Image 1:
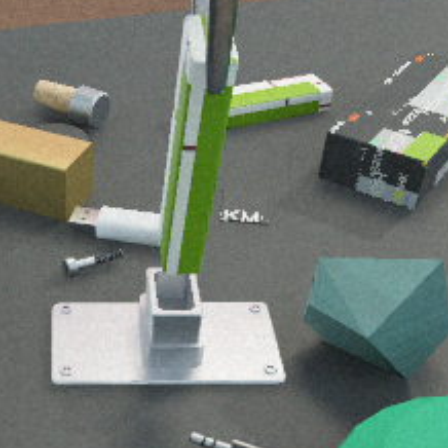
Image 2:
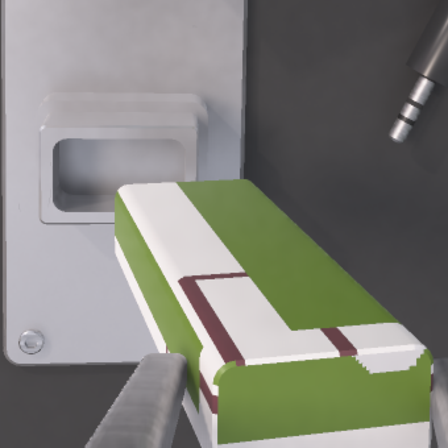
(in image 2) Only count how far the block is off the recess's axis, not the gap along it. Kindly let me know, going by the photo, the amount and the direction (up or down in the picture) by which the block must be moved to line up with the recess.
Up, 2 mm

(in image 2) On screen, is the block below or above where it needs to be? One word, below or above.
below

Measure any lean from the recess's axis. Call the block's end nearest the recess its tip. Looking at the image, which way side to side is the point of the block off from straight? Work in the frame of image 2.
Left

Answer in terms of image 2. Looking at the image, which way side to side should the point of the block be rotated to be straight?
Right

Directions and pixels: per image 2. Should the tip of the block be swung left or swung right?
It should be swung right.

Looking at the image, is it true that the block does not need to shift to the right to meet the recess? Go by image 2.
Yes

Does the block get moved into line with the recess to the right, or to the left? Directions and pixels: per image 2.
left

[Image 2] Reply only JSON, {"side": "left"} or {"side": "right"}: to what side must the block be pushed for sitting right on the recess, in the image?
{"side": "left"}
